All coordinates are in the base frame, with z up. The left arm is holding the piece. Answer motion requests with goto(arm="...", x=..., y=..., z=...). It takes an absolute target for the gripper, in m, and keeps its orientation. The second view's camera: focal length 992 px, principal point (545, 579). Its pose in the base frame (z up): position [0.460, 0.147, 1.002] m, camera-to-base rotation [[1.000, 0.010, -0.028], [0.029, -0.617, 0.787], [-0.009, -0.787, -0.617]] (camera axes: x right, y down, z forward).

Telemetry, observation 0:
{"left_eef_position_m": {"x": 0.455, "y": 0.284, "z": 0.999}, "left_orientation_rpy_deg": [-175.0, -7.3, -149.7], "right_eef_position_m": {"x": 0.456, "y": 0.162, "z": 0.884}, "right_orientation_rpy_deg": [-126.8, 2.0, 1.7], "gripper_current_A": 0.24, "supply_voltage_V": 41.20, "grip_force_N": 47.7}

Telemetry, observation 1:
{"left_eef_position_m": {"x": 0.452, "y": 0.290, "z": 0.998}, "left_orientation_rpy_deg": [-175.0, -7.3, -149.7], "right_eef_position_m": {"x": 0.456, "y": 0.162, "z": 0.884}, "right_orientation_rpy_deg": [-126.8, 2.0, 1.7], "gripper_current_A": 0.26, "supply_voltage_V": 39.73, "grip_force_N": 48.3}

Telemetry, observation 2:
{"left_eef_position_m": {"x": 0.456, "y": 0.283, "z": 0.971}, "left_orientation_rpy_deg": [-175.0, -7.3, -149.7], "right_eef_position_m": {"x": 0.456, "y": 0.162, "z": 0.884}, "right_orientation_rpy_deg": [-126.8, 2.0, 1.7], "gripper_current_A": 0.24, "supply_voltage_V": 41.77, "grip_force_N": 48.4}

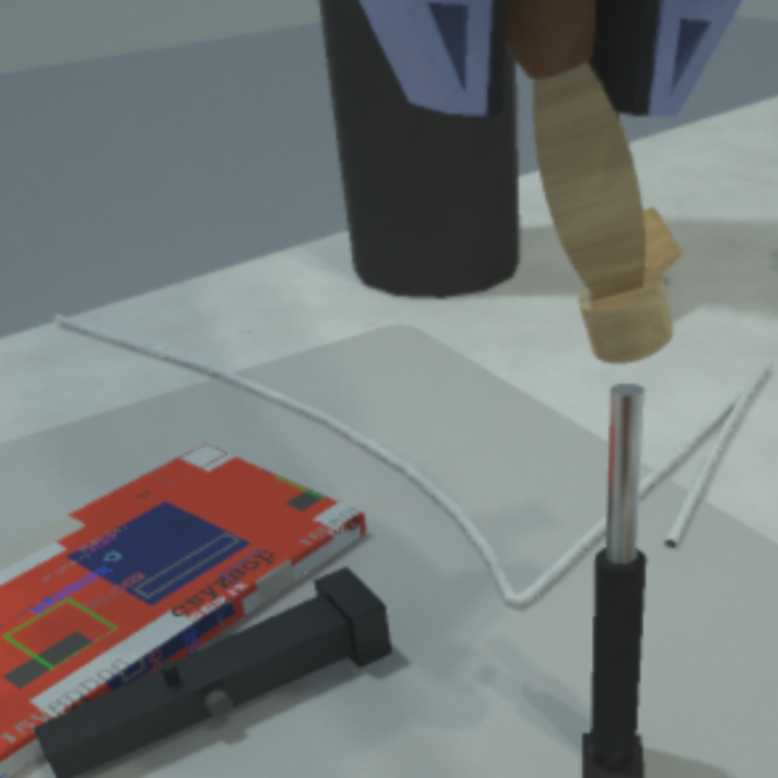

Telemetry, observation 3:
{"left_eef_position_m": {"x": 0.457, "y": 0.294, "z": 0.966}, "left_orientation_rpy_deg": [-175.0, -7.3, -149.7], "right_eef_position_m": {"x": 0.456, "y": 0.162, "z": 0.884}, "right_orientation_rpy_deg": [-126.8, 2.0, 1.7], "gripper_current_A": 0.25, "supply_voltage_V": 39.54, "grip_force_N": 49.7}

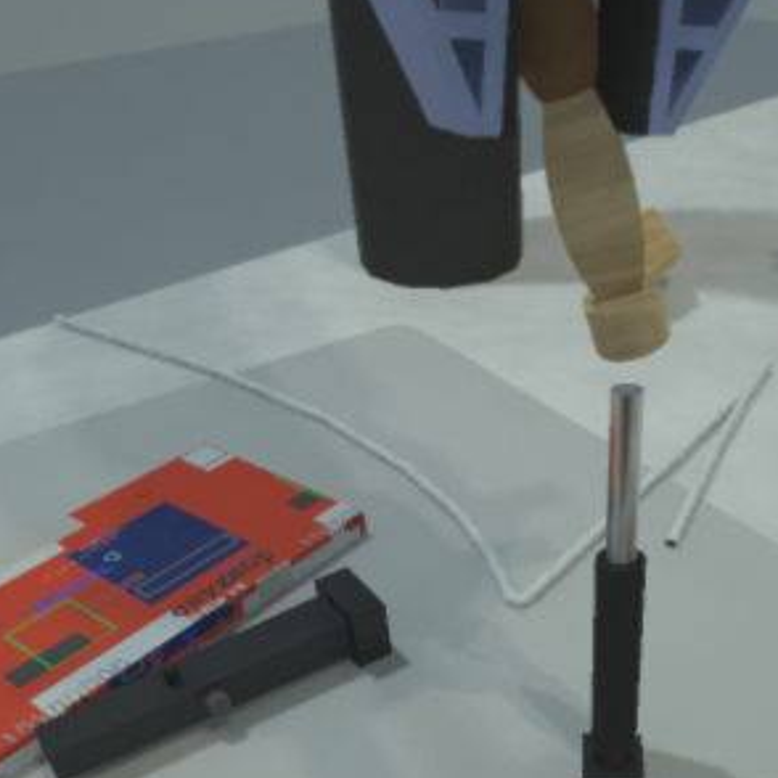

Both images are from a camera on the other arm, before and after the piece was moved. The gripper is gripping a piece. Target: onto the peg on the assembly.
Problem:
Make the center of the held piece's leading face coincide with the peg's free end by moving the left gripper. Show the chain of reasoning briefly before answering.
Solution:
Now at {"x": 0.457, "y": 0.294, "z": 0.966}
Move by {"x": -0.001, "y": 0.002, "z": -0.010}
x: 0.457 - 0.001 = 0.456
y: 0.294 + 0.002 = 0.296
z: 0.966 - 0.010 = 0.956
Answer: goto(arm="left", x=0.456, y=0.296, z=0.956)
